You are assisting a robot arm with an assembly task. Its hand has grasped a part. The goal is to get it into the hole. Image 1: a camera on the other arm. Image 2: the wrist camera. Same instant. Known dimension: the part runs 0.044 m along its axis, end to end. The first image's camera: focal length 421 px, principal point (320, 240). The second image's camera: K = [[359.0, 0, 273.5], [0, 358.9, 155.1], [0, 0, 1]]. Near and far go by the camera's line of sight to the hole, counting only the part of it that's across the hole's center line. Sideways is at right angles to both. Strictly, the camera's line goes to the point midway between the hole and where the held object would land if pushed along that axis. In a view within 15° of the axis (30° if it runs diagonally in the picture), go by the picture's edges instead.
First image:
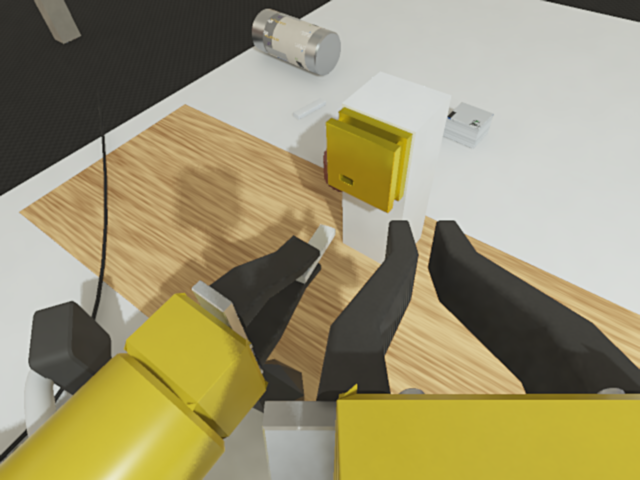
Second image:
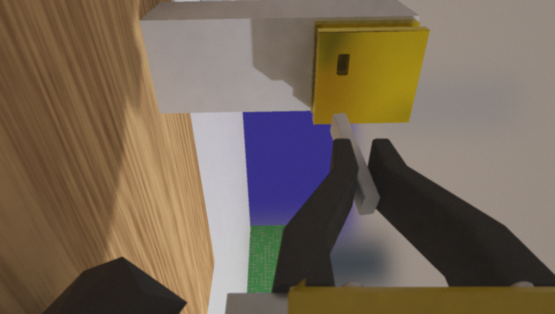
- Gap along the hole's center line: 38.3 mm
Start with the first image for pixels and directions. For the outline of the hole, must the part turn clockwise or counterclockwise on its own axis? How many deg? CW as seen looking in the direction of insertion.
1° counterclockwise
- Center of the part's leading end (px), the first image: (327, 229)
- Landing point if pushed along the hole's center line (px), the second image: (325, 87)
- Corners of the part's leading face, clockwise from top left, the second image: (333, 114), (346, 113), (342, 131), (329, 132)
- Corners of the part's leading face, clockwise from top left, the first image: (320, 223), (335, 229), (335, 235), (320, 230)
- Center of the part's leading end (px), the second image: (337, 122)
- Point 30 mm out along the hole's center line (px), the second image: (355, 89)
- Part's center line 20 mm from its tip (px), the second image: (350, 156)
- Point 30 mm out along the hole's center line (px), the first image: (320, 205)
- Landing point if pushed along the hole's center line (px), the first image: (360, 195)
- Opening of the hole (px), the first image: (346, 179)
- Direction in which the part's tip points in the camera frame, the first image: [0.42, -0.65, 0.64]
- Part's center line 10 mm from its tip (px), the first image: (321, 239)
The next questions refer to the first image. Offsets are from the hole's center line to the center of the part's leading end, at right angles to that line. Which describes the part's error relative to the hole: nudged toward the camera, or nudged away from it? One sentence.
It's nudged away from the camera.
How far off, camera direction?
0.8 mm too far from the camera.
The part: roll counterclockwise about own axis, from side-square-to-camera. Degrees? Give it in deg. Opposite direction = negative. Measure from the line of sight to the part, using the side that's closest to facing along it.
21
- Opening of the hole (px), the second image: (343, 64)
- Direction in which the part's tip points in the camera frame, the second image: [-0.13, -0.73, 0.67]
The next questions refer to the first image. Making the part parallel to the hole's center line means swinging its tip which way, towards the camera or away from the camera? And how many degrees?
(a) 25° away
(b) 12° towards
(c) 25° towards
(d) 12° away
b
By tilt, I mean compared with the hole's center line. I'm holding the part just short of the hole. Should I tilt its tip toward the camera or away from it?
Toward the camera.
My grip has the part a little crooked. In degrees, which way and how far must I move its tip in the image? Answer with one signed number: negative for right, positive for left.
-8°
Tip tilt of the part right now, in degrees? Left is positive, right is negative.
+8°
